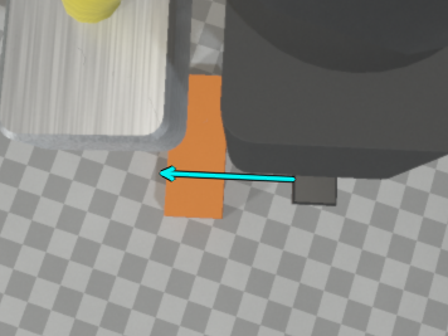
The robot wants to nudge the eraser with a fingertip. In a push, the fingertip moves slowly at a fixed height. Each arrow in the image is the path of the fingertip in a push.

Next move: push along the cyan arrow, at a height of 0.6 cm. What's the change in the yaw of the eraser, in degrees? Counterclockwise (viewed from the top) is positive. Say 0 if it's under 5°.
-46
